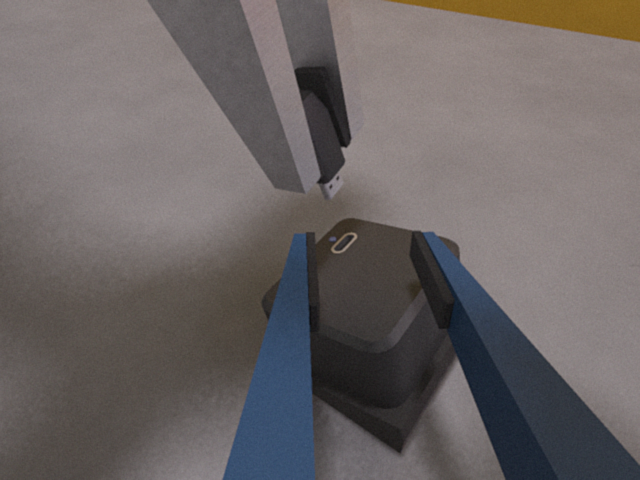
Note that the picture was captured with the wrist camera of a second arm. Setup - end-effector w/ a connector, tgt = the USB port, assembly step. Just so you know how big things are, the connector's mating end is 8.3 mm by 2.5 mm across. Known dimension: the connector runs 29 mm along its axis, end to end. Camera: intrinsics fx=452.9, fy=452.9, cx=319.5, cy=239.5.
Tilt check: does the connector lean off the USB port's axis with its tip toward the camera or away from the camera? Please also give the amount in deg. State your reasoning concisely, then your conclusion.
Tip at x=334, y=191
20 mm back along its center line: x=310, y=130
If it were straight, that would be at x=318, y=124
The difference has a component of 3.6 px toward the camera
At about 1.43 px/mm, that's 3.6 / 1.43 = 2.5 mm
Its rear end leans asin(2.5 / 20) = 7° that way, so its tip points away from the camera
=> away, 7°

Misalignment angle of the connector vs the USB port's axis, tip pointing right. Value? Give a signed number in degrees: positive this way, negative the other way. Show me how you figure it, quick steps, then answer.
Tip at x=334, y=191
20 mm back along its center line: x=310, y=130
If it were straight, that would be at x=318, y=124
The difference has a component of 9.2 px left
At about 3.95 px/mm, that's 9.2 / 3.95 = 2.3 mm
Its rear end leans asin(2.3 / 20) = 7° that way, so its tip points right
=> 7
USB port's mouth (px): x=344, y=242
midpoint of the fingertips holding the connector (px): x=323, y=160
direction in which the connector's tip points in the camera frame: [0.32, 0.69, 0.65]
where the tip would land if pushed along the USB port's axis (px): x=346, y=241
